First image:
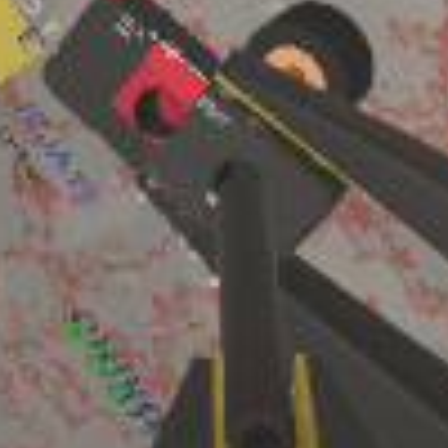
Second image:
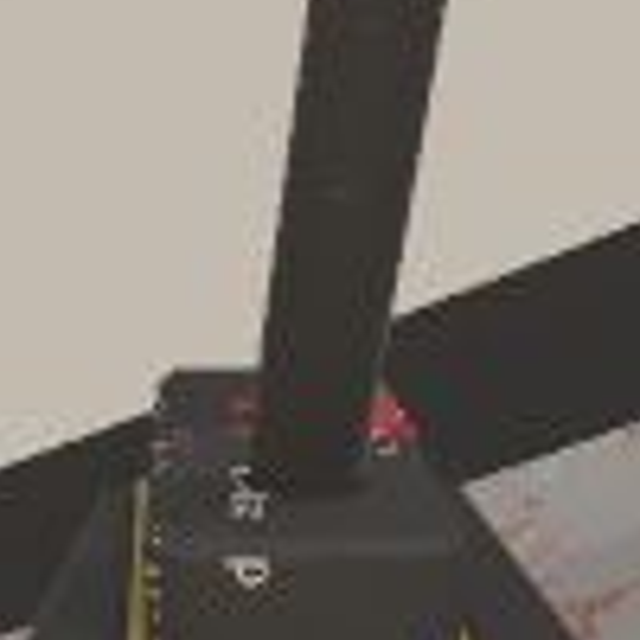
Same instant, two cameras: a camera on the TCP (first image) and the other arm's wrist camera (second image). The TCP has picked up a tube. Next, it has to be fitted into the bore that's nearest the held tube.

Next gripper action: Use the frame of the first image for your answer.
Swing the tube's back end 19 degrees to the left and 8 degrees toward the top of the picture, pivoting on its tip. Shift the tube 1.5 mm to the left and 1.7 mm toward the top of the picture. Then push it straight in.
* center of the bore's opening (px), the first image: (237, 185)
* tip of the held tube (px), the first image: (241, 198)
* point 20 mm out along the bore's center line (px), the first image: (200, 210)
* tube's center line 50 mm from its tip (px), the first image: (251, 326)
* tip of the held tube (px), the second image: (303, 462)
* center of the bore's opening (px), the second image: (306, 481)
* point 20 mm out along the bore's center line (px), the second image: (309, 227)
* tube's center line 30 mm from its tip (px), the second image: (361, 104)
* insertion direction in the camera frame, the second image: [0.00, 0.99, 0.14]
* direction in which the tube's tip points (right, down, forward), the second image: [-0.10, 0.87, 0.48]
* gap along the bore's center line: 2.1 mm
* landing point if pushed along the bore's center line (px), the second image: (303, 489)
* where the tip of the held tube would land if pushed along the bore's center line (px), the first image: (245, 195)
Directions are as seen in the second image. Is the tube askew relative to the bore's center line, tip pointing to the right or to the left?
left
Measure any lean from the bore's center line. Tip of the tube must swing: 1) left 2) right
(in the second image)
2
